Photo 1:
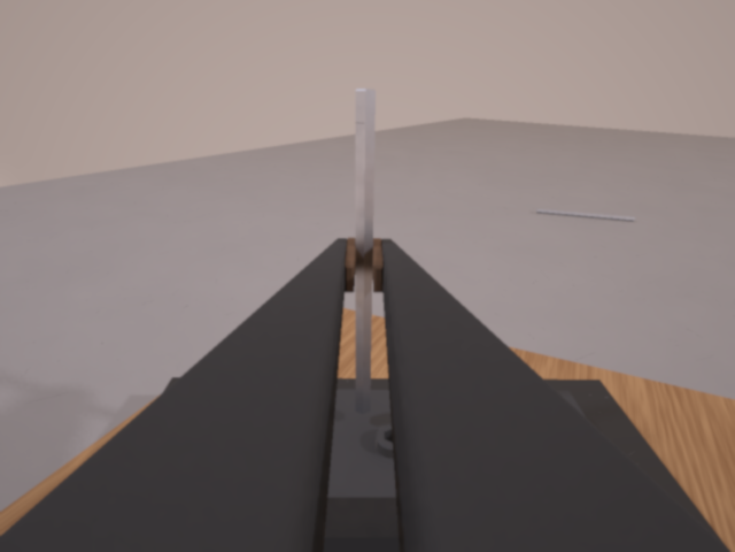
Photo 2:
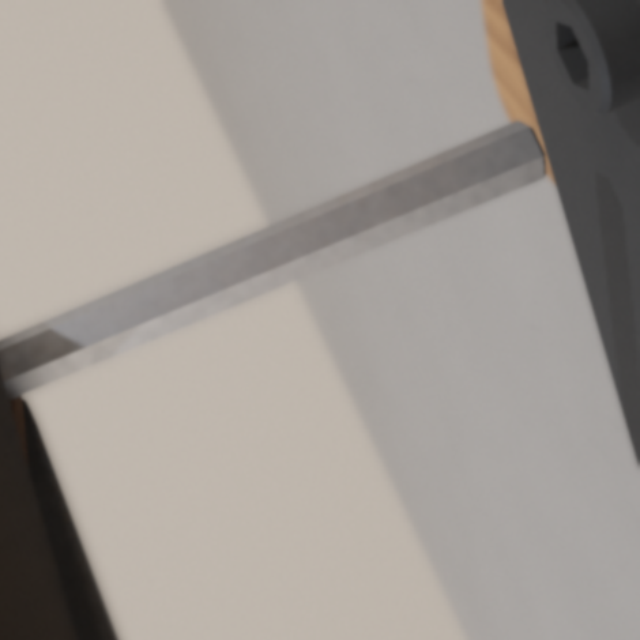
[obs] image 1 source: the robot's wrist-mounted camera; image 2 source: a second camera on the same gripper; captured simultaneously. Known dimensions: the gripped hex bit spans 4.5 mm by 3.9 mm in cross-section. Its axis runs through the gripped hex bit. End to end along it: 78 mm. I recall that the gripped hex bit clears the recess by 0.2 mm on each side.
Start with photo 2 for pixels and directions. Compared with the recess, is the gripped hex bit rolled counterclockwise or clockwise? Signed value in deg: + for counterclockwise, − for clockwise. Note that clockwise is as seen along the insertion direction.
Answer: 0
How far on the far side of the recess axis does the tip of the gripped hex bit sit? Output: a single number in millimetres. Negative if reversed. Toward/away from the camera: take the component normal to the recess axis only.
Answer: 9.8
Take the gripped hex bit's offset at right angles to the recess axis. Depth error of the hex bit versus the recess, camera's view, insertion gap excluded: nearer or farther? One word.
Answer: farther
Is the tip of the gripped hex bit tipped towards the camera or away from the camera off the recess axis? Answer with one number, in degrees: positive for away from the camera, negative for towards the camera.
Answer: 0
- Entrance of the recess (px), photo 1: (392,435)
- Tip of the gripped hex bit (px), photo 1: (362,409)
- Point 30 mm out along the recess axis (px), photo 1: (396,330)
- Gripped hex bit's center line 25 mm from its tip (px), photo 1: (363,326)
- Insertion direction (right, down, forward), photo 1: [-0.01, 0.92, 0.39]
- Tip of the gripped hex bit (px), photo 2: (534,147)
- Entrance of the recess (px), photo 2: (572,56)
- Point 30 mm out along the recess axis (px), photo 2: (119,249)
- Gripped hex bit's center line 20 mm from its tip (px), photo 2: (260,262)
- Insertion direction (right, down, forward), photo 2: [0.91, -0.38, -0.15]
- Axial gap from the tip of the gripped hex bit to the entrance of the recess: 1.4 mm
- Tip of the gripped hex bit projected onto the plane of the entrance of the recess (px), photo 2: (555,139)
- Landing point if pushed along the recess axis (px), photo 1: (362,413)
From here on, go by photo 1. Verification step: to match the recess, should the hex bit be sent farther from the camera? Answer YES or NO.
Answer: NO
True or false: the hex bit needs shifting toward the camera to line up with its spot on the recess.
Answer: True
